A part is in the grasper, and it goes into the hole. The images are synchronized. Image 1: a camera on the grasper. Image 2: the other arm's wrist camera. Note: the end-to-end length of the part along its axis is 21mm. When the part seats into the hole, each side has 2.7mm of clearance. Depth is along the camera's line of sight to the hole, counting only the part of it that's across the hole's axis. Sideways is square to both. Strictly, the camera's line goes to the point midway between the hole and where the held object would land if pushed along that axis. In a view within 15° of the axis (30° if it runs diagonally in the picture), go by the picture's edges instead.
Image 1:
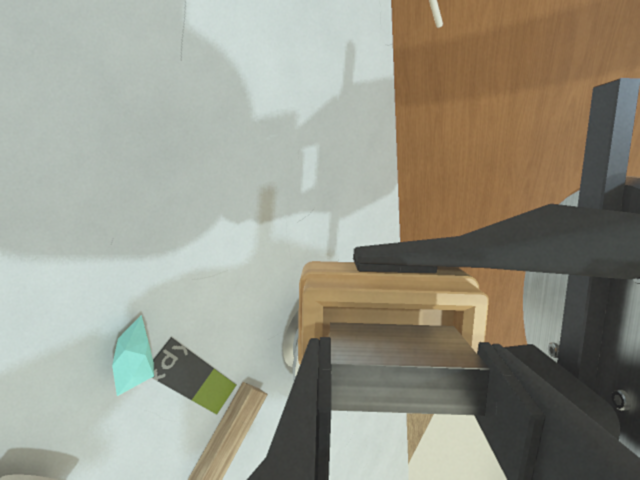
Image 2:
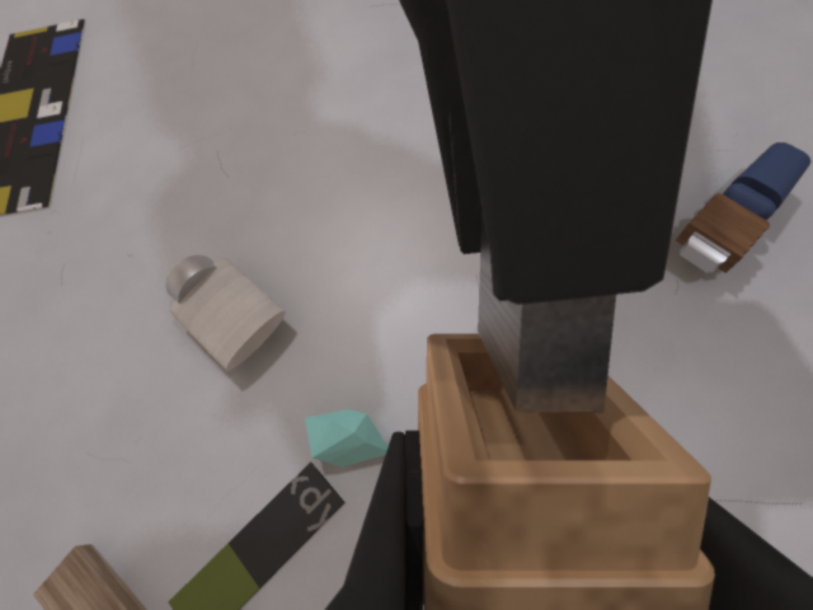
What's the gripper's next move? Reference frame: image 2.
It's lined up and straight, so slide it straight in.
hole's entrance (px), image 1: (393, 340)
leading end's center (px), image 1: (390, 342)
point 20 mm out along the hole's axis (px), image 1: (410, 383)
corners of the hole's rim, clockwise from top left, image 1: (323, 308), (466, 313), (461, 371), (321, 366)
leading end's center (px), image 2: (527, 363)
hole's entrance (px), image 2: (525, 382)
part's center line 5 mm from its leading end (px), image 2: (529, 328)
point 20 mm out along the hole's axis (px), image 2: (535, 233)
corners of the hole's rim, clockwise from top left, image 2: (457, 341), (546, 341), (639, 450), (492, 450)
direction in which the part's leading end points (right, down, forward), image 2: [0.00, 0.97, 0.24]
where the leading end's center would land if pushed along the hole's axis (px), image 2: (526, 379)
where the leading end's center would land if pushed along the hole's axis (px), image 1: (389, 338)

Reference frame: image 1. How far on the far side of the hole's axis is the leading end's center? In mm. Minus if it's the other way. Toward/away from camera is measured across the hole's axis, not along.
-0.7
